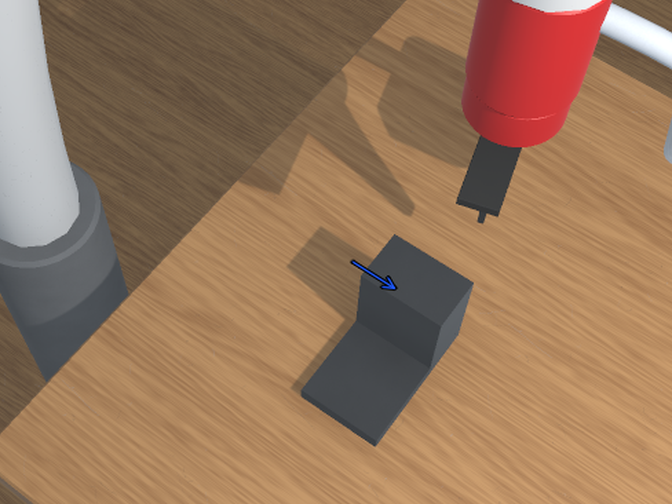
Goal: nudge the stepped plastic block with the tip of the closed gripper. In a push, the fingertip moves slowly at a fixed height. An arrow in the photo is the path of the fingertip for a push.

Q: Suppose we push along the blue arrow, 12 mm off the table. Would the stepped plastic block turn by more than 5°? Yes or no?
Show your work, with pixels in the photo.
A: The push goes from (352, 261) to (394, 288).
In the photo, it goes mostly right.
The center of mass is at (402, 322). Projected to the push's height, it's at (399, 334).
The push's line passes above the center of mass.
Pushing right, above the center of mass, turns it clockwise.
Answer: Yes
